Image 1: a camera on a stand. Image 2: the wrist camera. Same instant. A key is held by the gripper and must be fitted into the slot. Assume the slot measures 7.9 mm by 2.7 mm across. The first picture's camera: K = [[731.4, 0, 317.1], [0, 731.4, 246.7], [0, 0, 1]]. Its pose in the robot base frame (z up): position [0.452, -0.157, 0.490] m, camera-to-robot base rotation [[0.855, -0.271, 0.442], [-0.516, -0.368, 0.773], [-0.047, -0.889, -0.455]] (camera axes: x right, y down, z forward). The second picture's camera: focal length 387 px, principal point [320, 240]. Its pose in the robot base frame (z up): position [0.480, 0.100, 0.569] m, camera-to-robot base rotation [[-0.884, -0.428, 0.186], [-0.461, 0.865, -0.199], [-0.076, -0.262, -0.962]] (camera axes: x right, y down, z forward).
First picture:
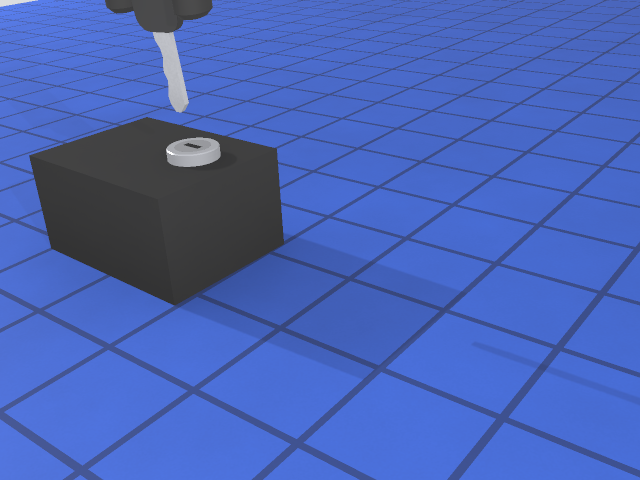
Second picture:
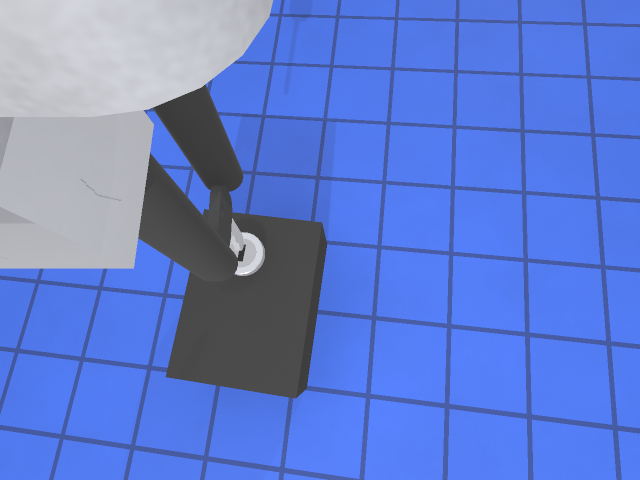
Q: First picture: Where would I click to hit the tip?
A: [180, 111]
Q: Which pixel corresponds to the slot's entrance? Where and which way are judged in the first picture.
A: [192, 145]
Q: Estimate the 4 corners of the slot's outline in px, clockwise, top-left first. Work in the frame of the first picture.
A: [182, 145], [188, 143], [202, 146], [197, 148]
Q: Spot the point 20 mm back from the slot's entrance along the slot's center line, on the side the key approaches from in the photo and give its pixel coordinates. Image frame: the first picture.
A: [185, 91]
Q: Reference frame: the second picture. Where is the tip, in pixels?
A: [240, 245]
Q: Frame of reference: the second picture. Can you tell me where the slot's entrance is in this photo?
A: [241, 252]
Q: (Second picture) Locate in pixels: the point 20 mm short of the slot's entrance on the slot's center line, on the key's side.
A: [227, 241]
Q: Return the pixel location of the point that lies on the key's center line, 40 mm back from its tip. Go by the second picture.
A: [219, 215]
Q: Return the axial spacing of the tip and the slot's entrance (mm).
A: 14.0 mm
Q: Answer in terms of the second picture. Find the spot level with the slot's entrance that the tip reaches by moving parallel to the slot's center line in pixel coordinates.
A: [249, 253]
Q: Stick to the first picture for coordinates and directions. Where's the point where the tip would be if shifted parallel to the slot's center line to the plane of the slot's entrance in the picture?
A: [185, 148]
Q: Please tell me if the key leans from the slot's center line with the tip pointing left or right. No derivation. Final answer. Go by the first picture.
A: Right
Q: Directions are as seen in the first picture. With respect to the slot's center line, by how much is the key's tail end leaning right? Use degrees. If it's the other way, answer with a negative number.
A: -5
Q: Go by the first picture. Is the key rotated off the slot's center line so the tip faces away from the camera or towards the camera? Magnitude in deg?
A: Away, 4°
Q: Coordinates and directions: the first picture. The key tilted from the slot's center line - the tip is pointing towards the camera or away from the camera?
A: Away
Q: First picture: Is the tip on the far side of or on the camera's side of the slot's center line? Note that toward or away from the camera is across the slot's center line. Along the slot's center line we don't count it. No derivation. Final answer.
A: Camera's side
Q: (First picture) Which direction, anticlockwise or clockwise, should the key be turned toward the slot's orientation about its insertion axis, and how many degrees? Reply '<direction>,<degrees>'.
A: clockwise,8
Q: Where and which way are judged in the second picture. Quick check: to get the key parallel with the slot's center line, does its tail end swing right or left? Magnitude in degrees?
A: Left, 6°
